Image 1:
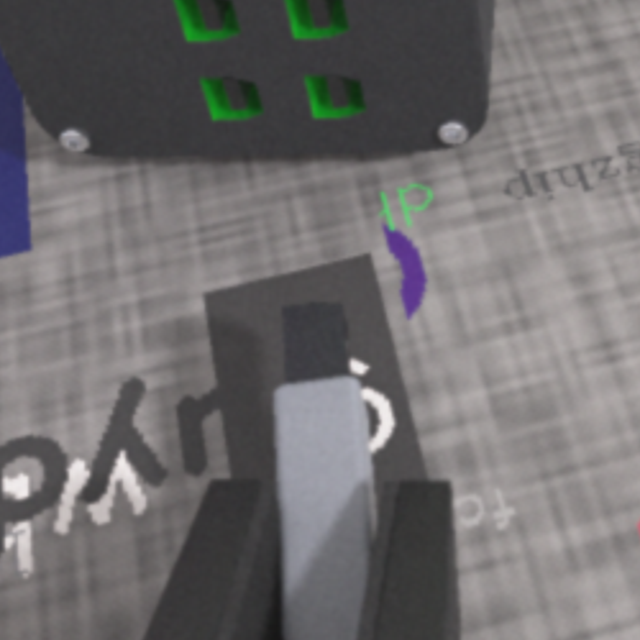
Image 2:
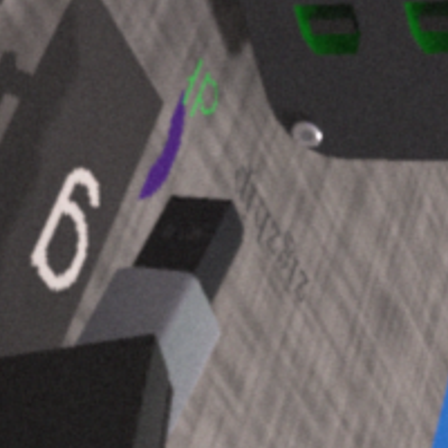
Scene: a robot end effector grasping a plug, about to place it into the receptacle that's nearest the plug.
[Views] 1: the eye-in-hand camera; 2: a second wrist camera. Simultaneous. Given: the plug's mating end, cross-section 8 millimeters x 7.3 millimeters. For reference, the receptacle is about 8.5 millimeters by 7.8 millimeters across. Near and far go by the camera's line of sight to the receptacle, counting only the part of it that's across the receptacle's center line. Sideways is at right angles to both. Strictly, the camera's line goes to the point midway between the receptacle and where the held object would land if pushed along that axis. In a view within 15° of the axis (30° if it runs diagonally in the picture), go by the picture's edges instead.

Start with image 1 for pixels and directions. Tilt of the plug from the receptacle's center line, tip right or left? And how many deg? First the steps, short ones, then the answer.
Tip at [316, 319]
30 mm back along its center line: [330, 537]
If it were straight, that would be at [283, 536]
The difference has a component of 45.7 px right
At about 8.97 px/mm, that's 45.7 / 8.97 = 5.1 mm
Its back end leans asin(5.1 / 30) = 10° that way, so its tip points left
=> Left, 10 degrees

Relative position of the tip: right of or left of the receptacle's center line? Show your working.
Tip at [316, 319], receptacle at [336, 96]
Gap along the axis ≈ 38.8 mm
Pushed straight in, it lands at [348, 99]
Its miss has a component of 12.9 px right
Scale that way ≈ 7.07 px/mm
Offset = 12.9 / 7.07 = 1.8 mm
=> Right
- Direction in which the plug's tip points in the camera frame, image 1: [-0.15, -0.78, 0.60]
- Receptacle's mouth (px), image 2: [329, 29]
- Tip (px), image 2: [212, 217]
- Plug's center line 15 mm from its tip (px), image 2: [158, 319]
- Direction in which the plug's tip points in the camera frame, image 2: [0.34, -0.67, 0.66]
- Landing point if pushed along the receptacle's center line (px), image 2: [328, 41]
